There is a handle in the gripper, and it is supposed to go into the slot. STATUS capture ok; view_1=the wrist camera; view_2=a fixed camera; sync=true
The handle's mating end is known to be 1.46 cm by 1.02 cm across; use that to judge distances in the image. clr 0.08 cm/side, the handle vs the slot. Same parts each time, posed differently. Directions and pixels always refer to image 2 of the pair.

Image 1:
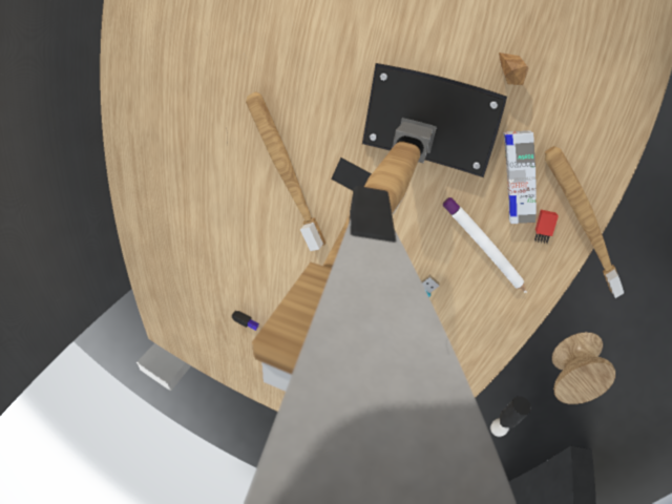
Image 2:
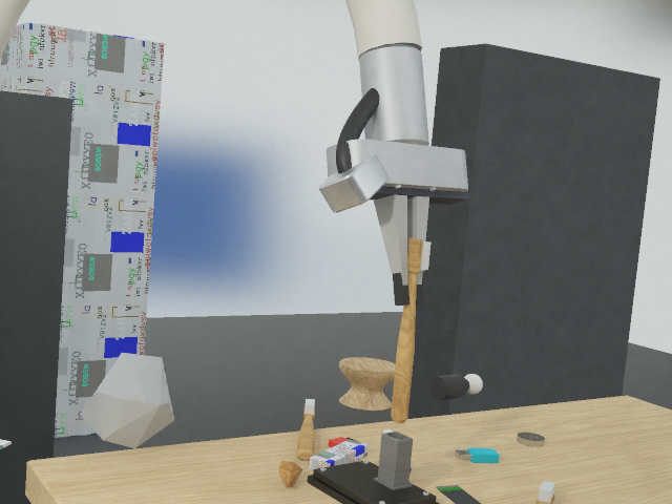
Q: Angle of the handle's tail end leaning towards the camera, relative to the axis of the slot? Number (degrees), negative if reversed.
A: 0
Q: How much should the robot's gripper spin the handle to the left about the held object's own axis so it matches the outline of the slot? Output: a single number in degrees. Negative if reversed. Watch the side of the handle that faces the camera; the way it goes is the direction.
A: 0
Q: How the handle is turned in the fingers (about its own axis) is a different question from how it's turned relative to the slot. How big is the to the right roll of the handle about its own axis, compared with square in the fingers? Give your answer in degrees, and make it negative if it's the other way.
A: 0

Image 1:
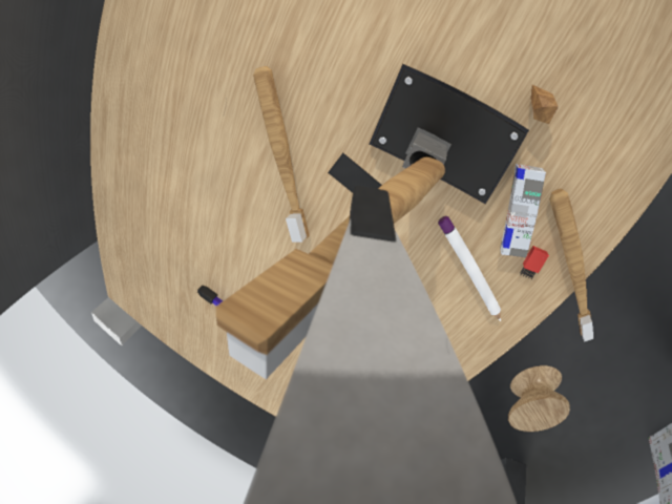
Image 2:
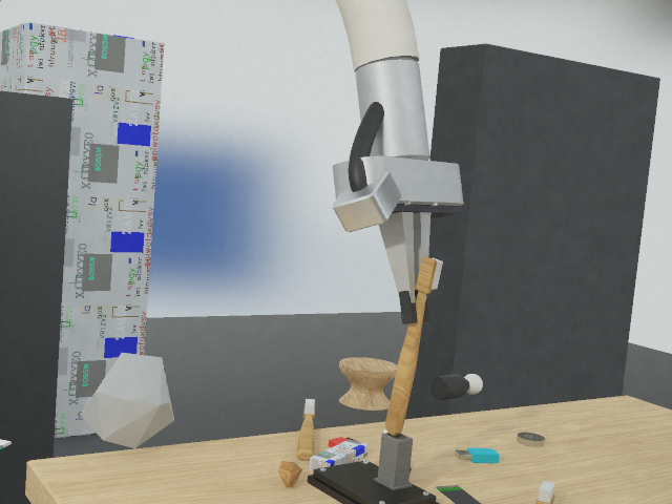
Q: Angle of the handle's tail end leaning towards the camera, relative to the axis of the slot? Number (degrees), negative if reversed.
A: 8
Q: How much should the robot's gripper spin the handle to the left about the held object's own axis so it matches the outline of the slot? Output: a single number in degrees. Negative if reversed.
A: 12
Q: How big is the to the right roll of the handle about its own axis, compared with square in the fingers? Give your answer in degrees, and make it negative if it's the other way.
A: 0

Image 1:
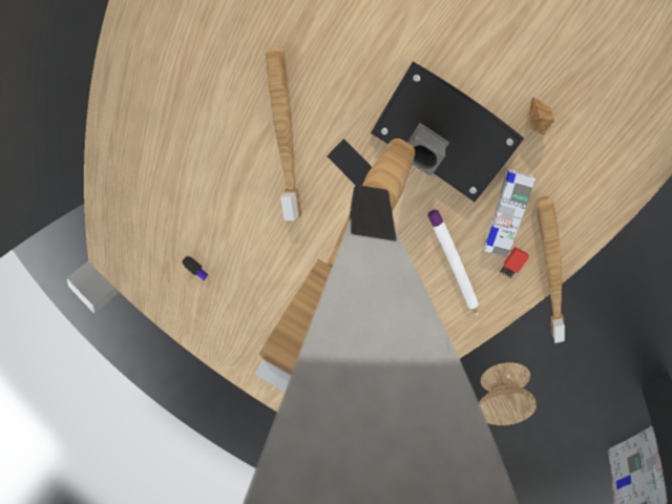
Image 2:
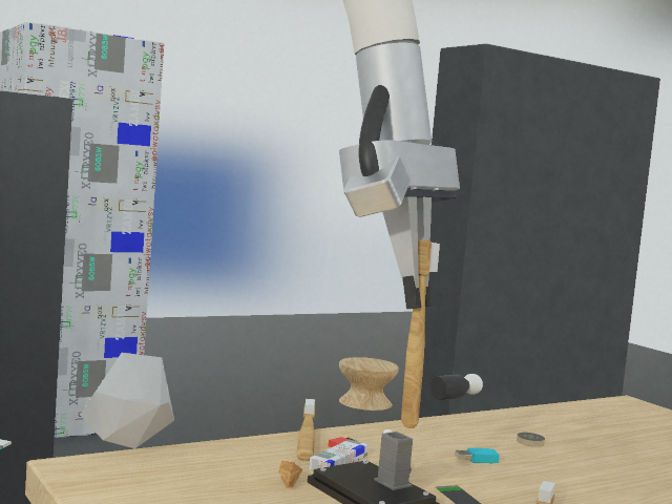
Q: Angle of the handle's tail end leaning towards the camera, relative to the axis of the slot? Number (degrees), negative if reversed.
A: -1
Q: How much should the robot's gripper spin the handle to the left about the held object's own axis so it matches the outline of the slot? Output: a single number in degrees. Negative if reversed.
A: 0
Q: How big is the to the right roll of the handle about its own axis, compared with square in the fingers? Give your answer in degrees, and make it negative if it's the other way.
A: -19

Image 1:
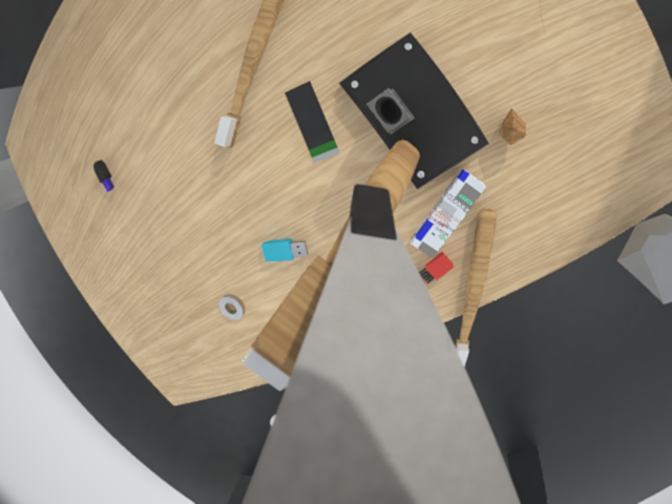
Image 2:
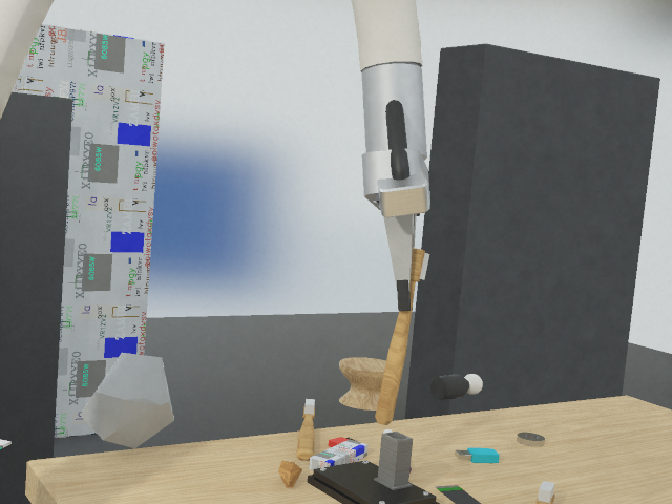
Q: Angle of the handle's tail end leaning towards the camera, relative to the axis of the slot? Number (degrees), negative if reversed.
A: -8
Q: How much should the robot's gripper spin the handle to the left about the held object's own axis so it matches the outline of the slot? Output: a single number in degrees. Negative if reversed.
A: 15
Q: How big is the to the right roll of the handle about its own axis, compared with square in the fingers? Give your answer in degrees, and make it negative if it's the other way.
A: -27
